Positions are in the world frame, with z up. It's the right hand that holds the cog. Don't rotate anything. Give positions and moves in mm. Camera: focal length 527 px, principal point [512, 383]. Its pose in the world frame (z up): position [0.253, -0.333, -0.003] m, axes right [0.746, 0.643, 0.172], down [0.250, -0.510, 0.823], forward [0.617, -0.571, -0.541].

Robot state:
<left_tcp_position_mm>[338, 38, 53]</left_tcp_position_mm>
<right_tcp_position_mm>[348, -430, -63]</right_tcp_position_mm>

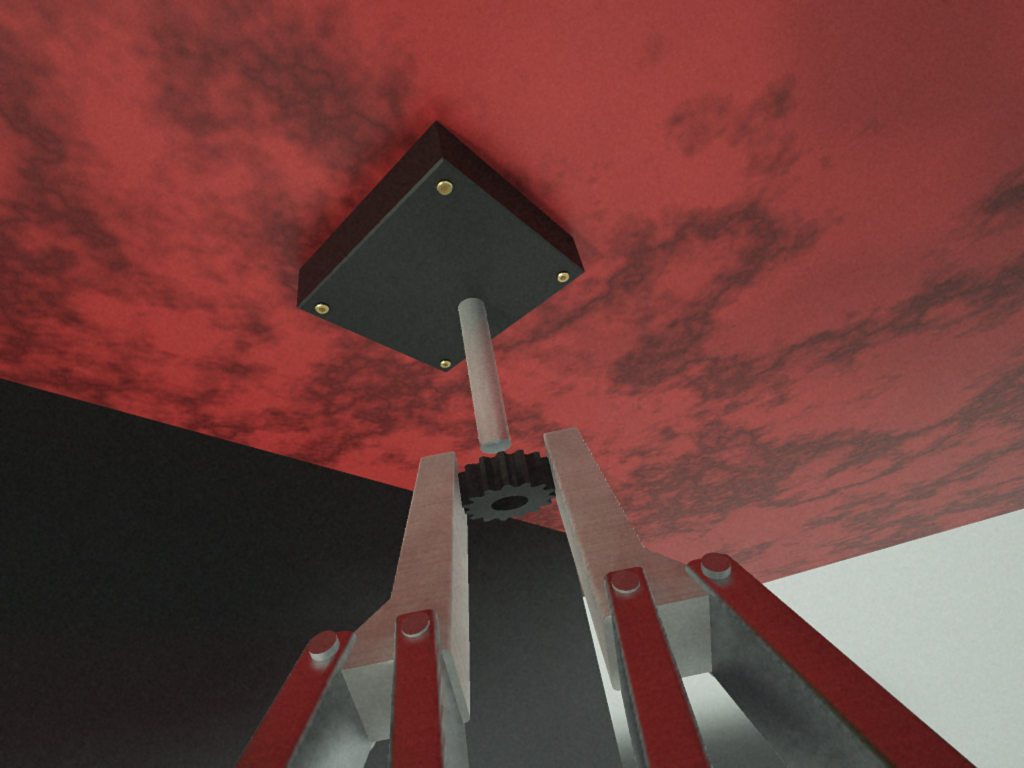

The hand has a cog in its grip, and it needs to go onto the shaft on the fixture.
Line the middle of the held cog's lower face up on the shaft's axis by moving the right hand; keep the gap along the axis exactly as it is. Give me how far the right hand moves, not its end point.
[-1, -1, 0]

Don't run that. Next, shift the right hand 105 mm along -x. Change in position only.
[-105, 0, 0]
